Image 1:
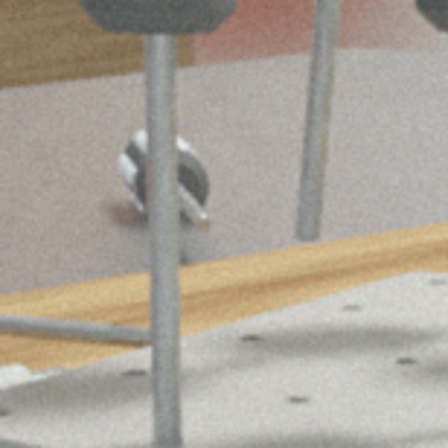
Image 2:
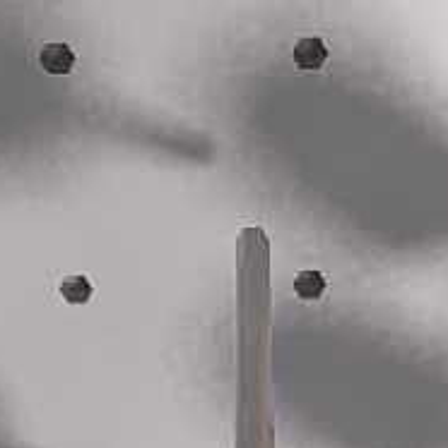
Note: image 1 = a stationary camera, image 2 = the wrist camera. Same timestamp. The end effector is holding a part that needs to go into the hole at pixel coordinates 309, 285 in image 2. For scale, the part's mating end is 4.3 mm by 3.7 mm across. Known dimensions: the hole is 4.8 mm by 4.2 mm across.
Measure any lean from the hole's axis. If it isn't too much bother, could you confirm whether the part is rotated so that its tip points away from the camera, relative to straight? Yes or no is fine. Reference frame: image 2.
No

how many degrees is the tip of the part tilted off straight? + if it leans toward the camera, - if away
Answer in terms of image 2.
+6°

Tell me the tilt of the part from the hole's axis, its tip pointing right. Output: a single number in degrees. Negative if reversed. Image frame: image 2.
1

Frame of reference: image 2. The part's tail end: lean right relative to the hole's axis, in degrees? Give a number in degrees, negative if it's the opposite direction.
-1

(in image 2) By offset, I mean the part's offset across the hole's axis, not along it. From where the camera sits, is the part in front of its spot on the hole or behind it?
in front
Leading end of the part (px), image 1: (307, 239)
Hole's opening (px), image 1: (406, 360)
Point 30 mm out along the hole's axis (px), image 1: (409, 185)
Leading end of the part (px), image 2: (252, 239)
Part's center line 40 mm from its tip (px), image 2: (254, 408)
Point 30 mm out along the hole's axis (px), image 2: (318, 377)
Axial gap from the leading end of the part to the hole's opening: 20.6 mm
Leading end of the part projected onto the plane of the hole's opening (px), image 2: (251, 183)
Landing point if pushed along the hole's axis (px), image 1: (307, 358)
